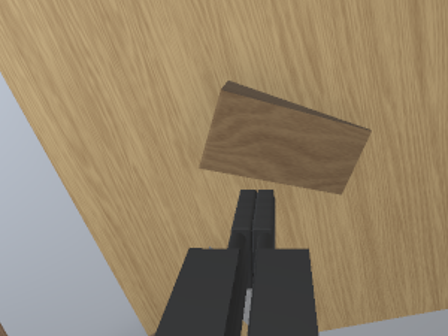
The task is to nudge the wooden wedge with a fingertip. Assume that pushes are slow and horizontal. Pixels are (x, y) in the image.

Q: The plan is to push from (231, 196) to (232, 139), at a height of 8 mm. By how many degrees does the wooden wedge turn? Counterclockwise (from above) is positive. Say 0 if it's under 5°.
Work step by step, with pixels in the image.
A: In the image, it goes mostly up.
The center of mass is at (268, 138).
The push's line passes left of the center of mass.
Pushing up, left of the center of mass, turns it clockwise.
Answer: -25
